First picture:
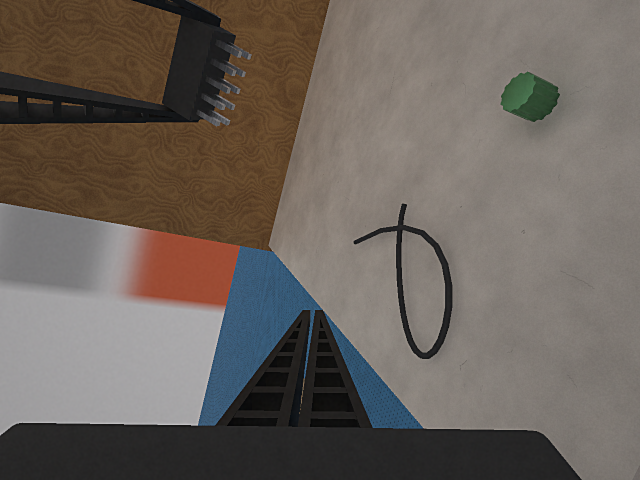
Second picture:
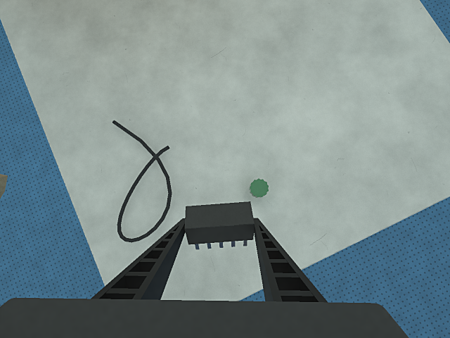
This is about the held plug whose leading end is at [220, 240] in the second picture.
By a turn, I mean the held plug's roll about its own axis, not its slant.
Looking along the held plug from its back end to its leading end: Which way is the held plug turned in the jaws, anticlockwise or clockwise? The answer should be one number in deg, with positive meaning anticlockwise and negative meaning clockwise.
5
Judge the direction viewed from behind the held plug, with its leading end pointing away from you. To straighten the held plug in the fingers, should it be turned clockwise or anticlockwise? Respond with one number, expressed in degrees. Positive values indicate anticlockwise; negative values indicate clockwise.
-5
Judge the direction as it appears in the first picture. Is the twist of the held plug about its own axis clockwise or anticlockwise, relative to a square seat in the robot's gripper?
clockwise
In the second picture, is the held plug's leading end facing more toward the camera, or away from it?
away
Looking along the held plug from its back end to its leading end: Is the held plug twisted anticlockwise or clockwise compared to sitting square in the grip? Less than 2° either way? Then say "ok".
anticlockwise
